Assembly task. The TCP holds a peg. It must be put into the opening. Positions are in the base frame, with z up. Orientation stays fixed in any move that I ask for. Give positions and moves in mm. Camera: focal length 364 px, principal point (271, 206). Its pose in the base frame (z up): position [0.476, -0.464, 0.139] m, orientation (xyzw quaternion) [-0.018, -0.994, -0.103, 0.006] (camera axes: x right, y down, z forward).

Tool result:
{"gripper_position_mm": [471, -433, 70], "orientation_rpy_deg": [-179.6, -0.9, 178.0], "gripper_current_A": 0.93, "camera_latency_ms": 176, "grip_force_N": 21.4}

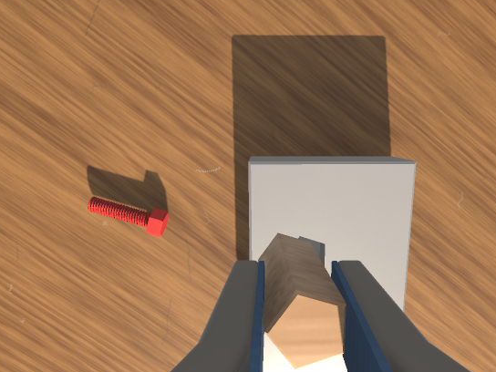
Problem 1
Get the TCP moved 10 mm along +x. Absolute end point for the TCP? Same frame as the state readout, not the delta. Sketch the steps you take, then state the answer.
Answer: Now at [471, -433, 70]
Move by [10, 0, 0]
x: 471 + 10 = 481
y: -433 + 0 = -433
z: 70 + 0 = 70
So: [481, -433, 70]

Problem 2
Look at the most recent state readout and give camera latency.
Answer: 176 ms

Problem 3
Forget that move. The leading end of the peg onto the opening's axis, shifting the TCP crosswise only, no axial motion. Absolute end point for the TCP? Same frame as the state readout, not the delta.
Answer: [463, -424, 70]
